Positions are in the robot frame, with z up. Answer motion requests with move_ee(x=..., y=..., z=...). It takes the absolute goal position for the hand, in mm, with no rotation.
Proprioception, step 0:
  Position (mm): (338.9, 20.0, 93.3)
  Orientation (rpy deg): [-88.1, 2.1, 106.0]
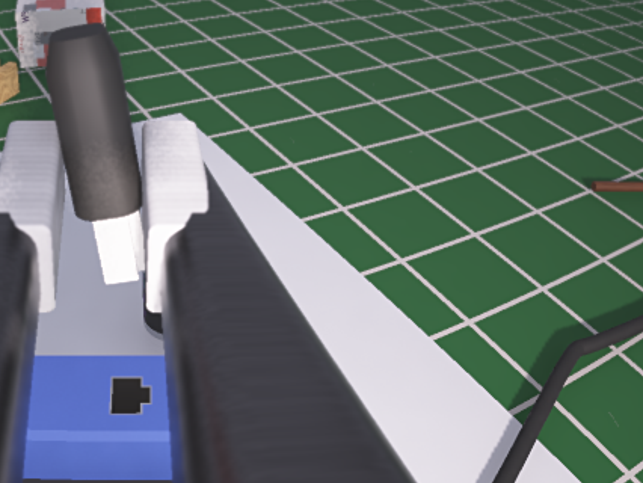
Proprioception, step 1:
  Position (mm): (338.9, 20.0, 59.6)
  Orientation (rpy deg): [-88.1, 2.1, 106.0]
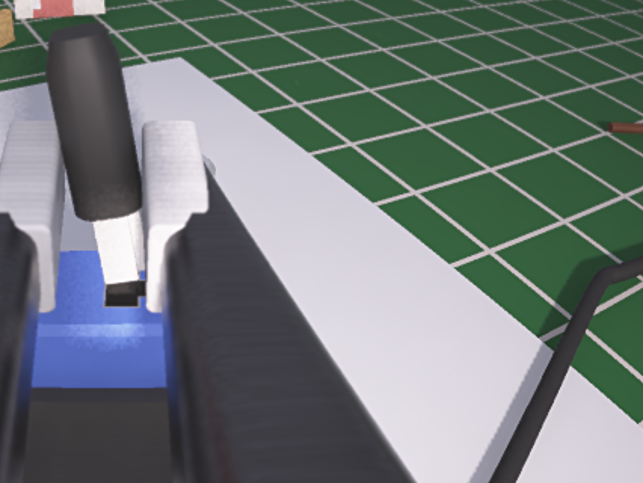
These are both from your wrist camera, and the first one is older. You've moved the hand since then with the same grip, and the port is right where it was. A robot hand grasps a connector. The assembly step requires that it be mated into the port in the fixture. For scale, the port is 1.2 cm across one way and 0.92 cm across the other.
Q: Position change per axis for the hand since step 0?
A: (0.0, 0.0, -33.7)

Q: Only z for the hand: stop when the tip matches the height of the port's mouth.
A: move_ee(x=338.9, y=20.0, z=50.5)
